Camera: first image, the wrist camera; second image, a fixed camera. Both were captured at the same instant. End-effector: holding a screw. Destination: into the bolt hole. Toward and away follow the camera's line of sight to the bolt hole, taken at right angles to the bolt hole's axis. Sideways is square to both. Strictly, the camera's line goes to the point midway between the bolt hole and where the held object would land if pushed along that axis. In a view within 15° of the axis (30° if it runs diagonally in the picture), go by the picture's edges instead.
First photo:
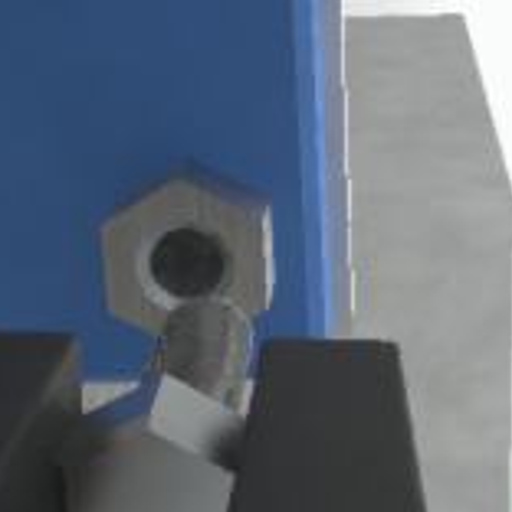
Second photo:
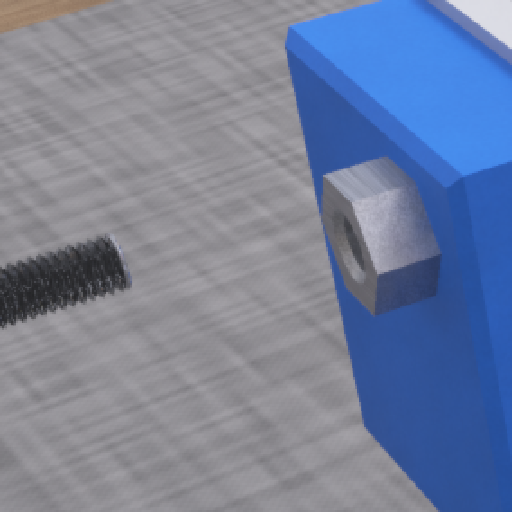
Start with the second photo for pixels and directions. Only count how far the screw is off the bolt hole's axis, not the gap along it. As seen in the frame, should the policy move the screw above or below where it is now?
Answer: Below
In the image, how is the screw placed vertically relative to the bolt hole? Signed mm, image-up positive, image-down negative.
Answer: +7.1 mm
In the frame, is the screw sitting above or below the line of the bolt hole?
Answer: Above
